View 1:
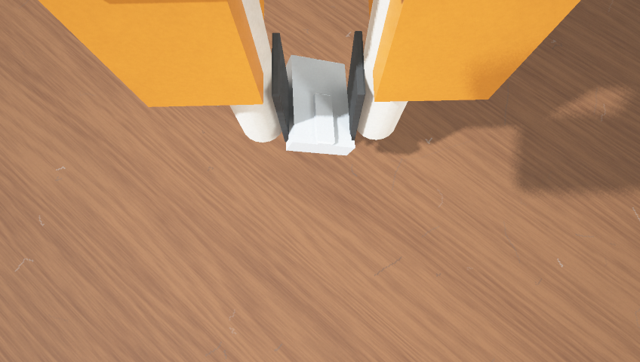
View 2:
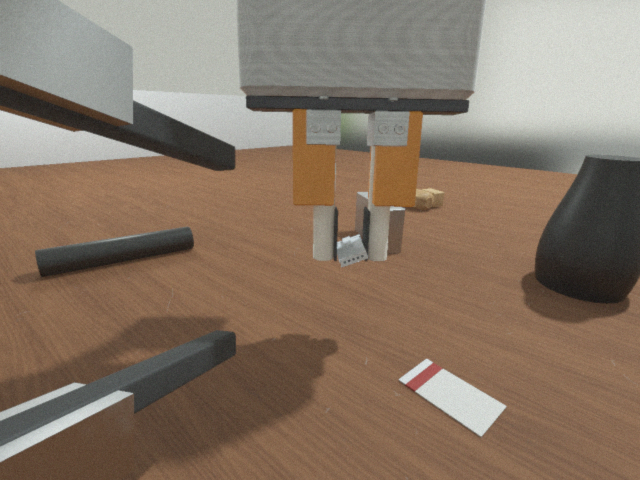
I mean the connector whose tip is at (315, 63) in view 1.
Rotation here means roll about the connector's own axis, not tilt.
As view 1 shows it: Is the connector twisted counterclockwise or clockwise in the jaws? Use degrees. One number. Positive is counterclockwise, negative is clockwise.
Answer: -21
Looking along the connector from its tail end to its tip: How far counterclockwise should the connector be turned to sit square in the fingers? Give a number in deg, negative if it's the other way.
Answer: 21
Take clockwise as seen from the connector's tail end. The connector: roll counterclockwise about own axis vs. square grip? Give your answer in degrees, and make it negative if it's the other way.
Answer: -21
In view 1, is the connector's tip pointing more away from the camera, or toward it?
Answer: Away
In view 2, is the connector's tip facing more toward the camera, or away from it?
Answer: Toward
